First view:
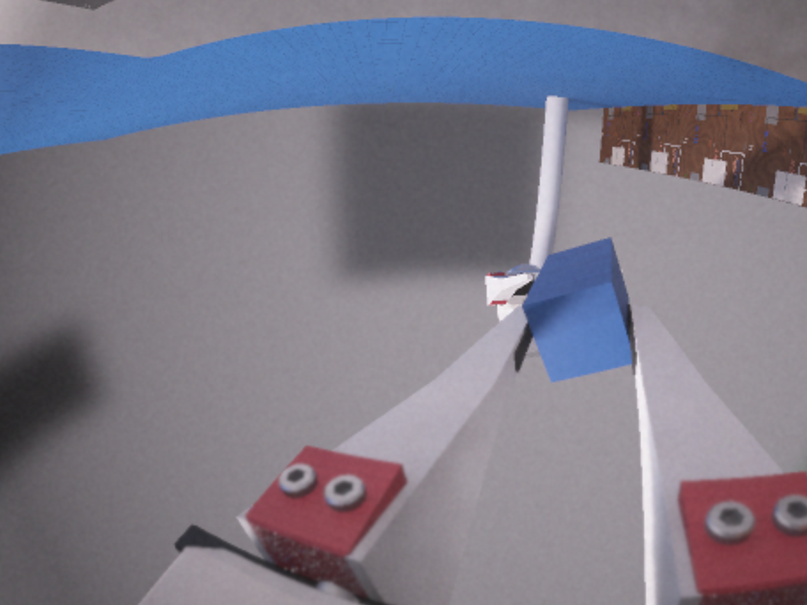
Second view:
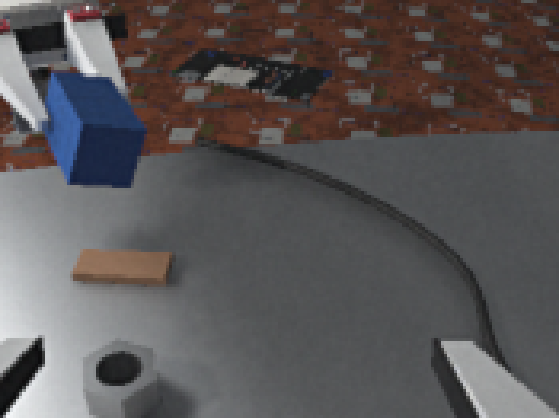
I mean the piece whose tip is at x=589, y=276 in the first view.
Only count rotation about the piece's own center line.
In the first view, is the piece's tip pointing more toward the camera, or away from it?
Away

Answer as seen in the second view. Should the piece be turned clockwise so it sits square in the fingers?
No
